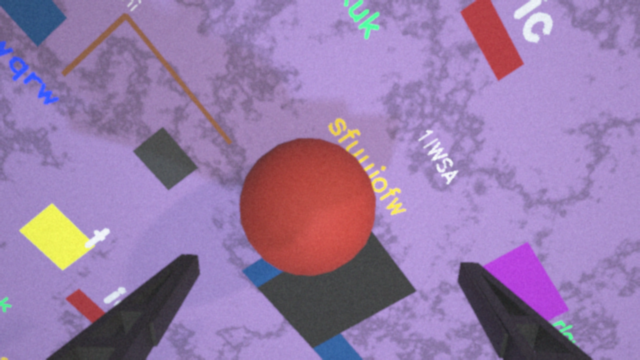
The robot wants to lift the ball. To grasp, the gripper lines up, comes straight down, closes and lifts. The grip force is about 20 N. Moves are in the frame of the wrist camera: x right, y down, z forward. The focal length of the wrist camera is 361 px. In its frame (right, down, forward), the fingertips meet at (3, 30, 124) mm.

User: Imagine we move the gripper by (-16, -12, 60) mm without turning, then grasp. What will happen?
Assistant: It's held firmly, and lifts cleanly.
